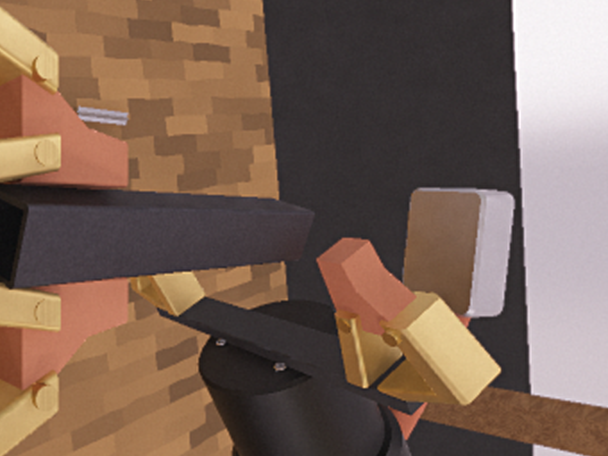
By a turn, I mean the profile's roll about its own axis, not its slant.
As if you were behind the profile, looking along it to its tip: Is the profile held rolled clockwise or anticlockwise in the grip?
clockwise
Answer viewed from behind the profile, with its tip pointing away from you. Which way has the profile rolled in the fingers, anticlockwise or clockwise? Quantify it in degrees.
clockwise, 19°
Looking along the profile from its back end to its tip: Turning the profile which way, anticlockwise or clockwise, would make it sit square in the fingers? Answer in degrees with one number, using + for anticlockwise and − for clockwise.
19
